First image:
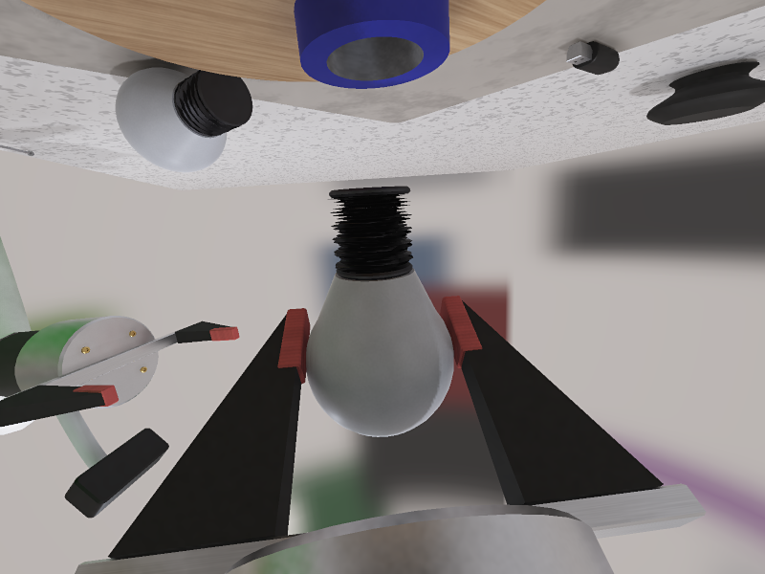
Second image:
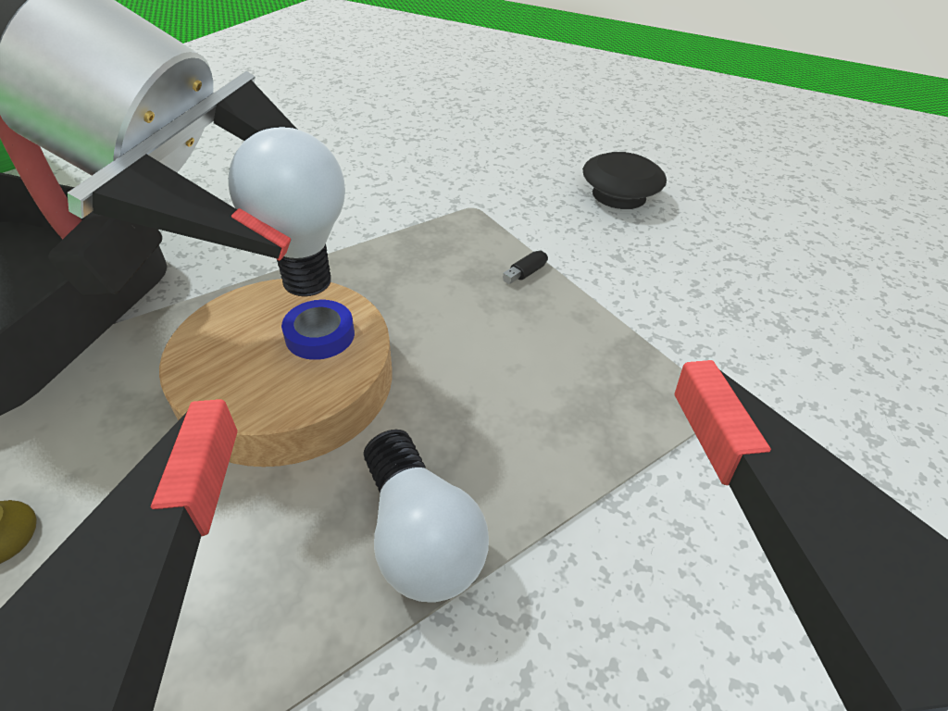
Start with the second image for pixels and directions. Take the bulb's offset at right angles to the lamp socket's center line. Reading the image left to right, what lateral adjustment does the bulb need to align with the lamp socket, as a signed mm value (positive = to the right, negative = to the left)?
+0.8 mm

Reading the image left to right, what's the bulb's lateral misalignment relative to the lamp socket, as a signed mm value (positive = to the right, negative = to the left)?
-0.8 mm

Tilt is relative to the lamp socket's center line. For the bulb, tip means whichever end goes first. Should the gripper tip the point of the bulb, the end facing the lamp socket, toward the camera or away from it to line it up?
Toward the camera

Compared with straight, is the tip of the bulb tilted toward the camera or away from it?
The tip is tilted 2.0° away from the camera.

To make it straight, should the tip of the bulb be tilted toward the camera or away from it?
The tip should be tilted 2.0° toward the camera.

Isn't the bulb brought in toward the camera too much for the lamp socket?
Yes

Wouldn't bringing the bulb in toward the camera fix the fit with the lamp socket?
No
